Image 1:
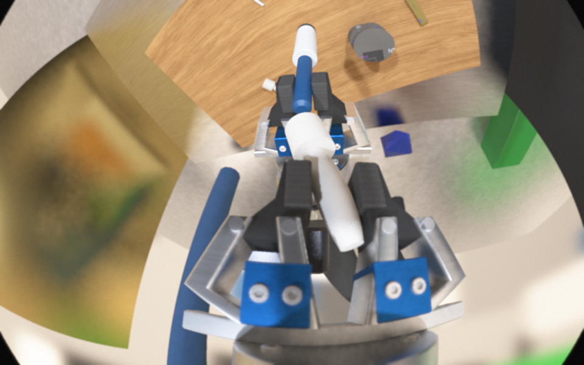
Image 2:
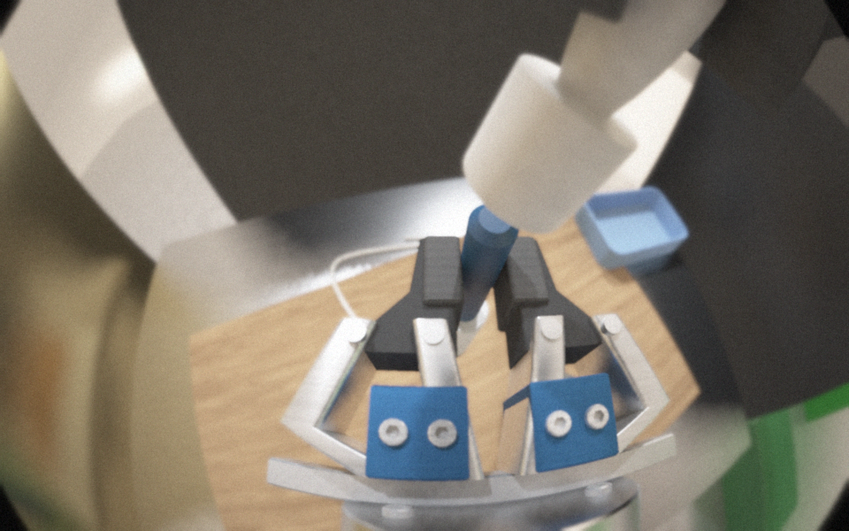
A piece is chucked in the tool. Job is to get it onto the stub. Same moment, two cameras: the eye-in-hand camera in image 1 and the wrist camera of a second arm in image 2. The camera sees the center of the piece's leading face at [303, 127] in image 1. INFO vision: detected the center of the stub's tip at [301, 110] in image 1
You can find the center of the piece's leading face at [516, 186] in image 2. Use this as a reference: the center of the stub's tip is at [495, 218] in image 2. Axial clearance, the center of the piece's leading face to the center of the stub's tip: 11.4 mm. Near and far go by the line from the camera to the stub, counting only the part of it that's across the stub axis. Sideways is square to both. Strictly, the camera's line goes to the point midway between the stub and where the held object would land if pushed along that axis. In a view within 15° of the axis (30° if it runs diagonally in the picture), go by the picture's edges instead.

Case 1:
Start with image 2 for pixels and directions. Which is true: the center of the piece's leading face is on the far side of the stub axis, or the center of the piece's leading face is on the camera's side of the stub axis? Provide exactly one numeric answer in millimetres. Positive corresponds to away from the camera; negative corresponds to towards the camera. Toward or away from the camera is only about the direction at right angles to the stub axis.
-1.0

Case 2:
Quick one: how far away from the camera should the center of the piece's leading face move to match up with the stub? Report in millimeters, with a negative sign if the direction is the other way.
1.0

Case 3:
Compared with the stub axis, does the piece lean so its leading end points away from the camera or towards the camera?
towards

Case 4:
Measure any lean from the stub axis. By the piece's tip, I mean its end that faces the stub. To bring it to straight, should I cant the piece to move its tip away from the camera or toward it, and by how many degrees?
Tip away from the camera, 11°

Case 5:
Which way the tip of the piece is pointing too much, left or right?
It points too much to the left.

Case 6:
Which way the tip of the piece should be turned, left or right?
It should be turned to the right.
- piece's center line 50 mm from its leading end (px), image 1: [342, 222]
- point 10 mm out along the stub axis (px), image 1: [301, 123]
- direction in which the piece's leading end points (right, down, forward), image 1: [-0.23, -0.78, 0.59]
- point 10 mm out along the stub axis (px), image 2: [506, 183]
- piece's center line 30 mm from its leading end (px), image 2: [636, 22]
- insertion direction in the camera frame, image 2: [0.02, 0.45, 0.89]
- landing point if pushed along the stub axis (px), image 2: [502, 225]
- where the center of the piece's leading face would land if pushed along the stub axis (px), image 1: [304, 112]

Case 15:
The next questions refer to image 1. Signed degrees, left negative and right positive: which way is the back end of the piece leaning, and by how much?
+18°
